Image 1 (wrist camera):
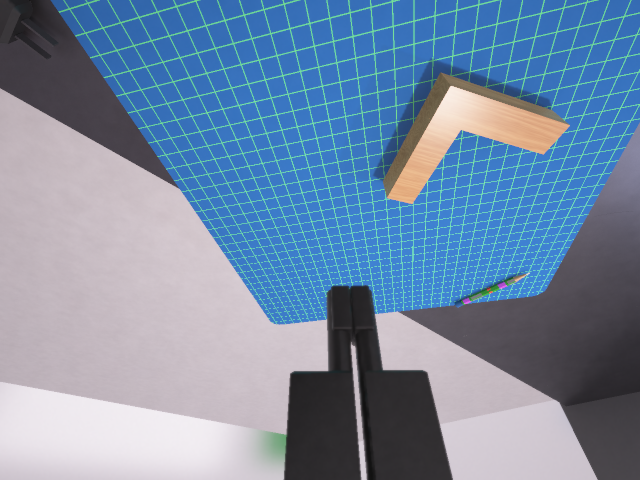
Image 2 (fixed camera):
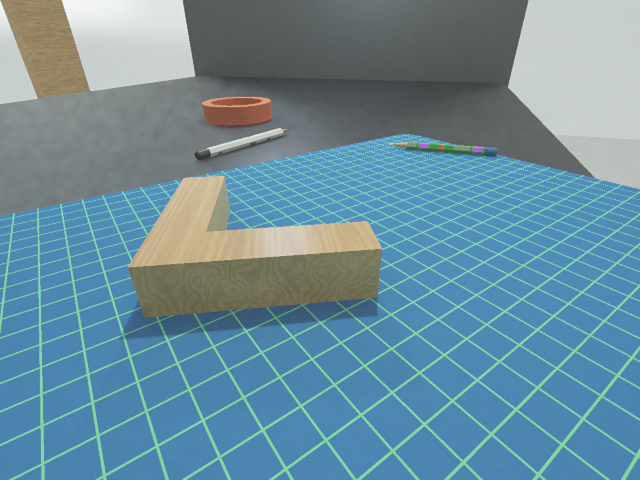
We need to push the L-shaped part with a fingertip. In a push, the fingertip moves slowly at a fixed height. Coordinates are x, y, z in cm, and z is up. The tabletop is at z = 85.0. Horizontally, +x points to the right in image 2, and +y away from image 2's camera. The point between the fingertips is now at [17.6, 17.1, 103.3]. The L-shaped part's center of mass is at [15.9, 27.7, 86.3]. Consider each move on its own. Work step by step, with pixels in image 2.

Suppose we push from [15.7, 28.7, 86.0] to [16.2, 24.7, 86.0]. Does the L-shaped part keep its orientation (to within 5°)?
Center of mass: [231, 244]
Path: [233, 240] to [224, 284]
The line of the push goes through the center of mass.
That leaves almost no lever to turn it.
Answer: Yes.

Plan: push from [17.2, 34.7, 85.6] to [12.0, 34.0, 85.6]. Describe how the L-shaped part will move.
Center of mass: [231, 244]
Path: [273, 200] to [195, 205]
Looking along the push, its line passes 6.8 cm right of the center of mass.
Pushing on the right turns it counterclockwise.
Answer: It slides, and turns counterclockwise by about 20° (seen from above).
